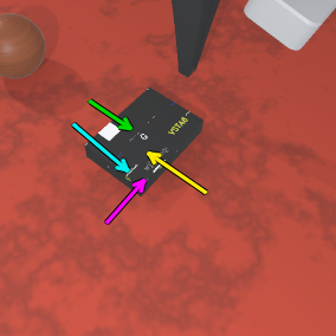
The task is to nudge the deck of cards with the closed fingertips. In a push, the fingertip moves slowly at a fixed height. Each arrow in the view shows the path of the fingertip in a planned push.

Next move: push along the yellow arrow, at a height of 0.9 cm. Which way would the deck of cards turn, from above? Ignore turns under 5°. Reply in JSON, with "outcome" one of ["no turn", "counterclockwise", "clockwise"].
{"outcome": "clockwise"}
